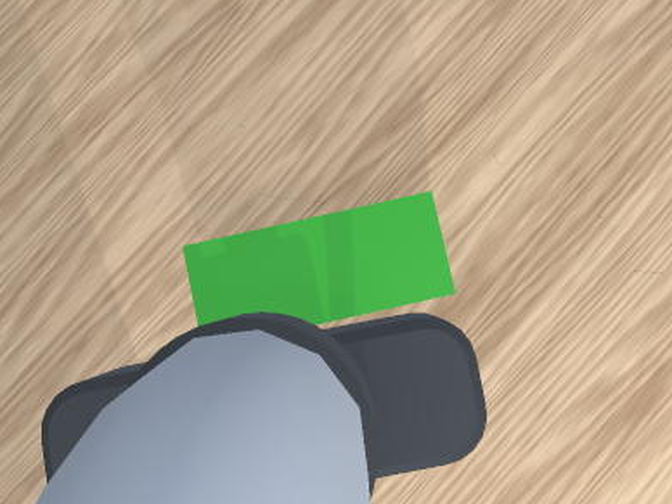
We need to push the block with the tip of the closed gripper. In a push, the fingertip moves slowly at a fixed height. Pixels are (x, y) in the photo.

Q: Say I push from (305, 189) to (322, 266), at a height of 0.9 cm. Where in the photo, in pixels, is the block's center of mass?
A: (322, 270)

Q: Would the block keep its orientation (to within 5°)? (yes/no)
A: yes
